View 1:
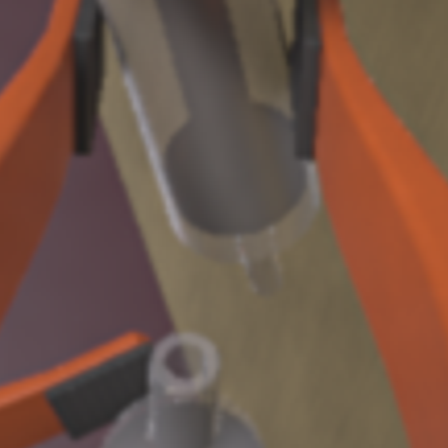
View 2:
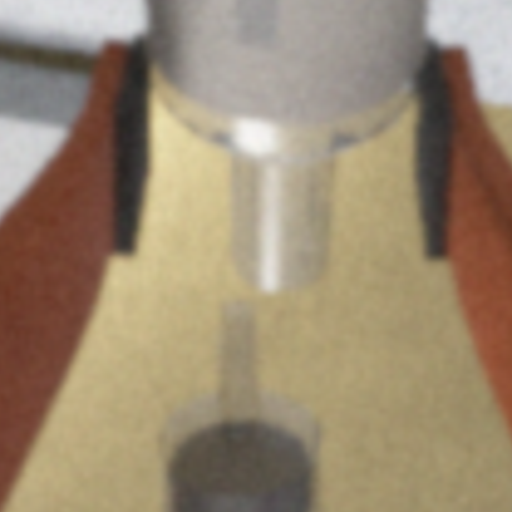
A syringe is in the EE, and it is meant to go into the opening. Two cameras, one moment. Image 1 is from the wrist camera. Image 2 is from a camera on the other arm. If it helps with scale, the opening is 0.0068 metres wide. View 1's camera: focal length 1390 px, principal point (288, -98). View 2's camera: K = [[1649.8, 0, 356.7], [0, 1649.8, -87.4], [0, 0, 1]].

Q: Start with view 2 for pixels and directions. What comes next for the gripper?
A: Swing the syringe's back end 12° further from the camera, pivoting on its tip. Move the syringe 5.0 mm to the right and 11.1 mm nearer to the camera. Then guide it straight in.

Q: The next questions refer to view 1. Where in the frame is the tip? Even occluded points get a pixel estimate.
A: (267, 284)

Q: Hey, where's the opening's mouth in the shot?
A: (185, 361)

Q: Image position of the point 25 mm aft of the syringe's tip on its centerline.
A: (239, 180)

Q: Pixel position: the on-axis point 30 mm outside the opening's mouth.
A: (187, 238)

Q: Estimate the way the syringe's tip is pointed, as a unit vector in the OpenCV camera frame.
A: [0.15, 0.76, 0.63]

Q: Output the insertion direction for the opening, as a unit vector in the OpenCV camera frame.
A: [-0.06, 0.80, 0.59]

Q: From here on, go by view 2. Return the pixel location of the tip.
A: (238, 309)

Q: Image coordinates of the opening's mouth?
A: (280, 257)

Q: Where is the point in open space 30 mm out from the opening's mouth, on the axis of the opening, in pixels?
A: (276, 428)

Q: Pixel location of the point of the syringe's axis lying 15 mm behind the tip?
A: (239, 405)

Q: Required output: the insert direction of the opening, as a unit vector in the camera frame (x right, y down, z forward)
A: [0.04, -0.83, -0.56]

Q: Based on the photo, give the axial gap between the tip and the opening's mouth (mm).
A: 20.7

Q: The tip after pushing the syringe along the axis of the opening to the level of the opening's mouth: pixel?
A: (239, 189)

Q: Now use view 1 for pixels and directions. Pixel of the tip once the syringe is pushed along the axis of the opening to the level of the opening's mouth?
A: (261, 366)

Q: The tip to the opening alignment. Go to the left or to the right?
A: left

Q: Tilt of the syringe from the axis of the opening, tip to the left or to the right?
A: right

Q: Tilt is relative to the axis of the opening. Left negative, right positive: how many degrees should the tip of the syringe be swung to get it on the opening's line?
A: -12°
